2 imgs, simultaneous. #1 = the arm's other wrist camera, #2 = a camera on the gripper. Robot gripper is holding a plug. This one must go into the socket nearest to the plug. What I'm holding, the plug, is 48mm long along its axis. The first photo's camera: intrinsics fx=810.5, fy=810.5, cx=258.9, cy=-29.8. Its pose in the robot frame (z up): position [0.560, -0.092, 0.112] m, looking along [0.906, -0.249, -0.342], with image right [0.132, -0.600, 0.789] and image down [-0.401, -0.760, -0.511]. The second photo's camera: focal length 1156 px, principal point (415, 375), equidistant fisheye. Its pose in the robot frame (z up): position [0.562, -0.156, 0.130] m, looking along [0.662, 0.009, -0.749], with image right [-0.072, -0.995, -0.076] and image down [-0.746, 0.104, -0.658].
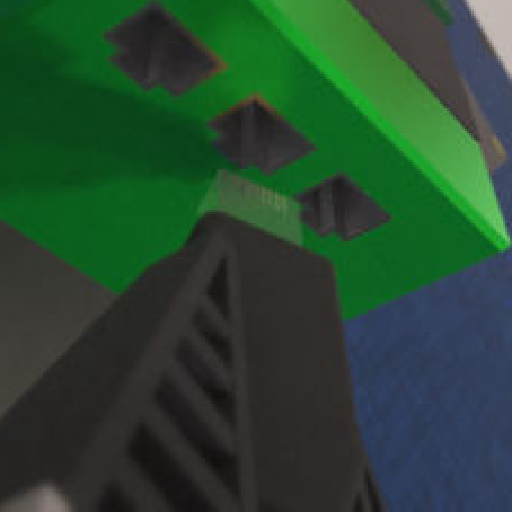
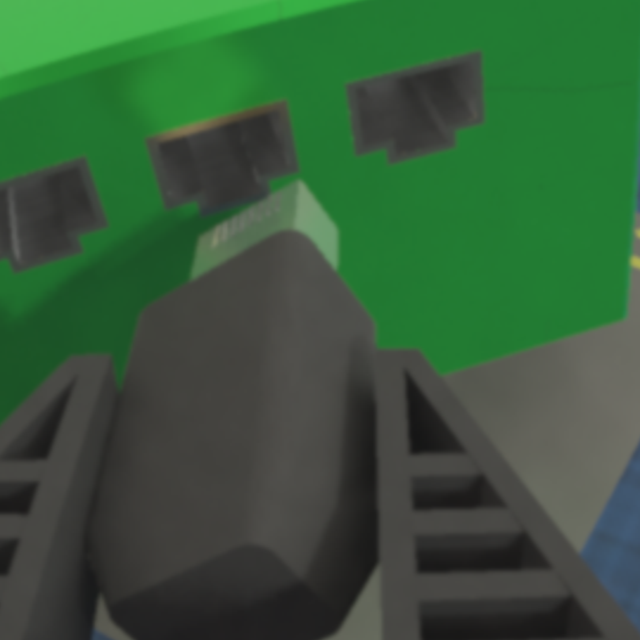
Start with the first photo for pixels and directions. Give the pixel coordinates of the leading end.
(248, 203)
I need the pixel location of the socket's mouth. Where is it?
(262, 135)
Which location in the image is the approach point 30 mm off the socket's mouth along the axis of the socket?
(268, 339)
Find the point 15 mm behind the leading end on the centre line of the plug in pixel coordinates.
(248, 276)
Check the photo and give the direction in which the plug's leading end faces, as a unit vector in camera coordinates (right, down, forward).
[-0.01, -0.29, 0.96]
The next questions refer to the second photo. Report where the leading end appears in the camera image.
(268, 232)
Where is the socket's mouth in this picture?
(224, 155)
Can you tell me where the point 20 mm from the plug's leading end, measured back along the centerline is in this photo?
(252, 357)
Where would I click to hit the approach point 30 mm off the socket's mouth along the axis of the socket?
(298, 365)
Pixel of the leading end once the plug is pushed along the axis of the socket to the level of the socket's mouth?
(249, 181)
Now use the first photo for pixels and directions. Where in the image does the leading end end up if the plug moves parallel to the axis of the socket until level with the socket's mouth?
(248, 155)
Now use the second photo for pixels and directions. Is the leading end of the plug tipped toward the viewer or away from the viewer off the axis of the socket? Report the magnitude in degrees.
12.6° away
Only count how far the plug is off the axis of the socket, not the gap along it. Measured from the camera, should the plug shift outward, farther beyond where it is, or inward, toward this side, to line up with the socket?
Inward
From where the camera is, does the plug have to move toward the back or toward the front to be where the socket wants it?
front
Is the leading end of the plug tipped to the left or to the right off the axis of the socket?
Right
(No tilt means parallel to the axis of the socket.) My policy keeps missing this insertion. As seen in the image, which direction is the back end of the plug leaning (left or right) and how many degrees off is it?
Left, 14.0 degrees
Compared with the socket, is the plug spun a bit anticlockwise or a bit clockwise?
anticlockwise
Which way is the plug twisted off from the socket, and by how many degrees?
Counterclockwise, 24.5°
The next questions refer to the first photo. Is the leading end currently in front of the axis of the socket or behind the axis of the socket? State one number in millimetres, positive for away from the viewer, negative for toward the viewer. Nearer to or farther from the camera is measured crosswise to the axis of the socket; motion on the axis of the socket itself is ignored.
4.0
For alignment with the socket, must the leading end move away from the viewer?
No
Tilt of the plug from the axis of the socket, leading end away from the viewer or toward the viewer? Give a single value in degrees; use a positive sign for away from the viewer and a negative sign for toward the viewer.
18.7
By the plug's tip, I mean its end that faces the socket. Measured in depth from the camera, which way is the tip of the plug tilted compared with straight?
Away from the camera
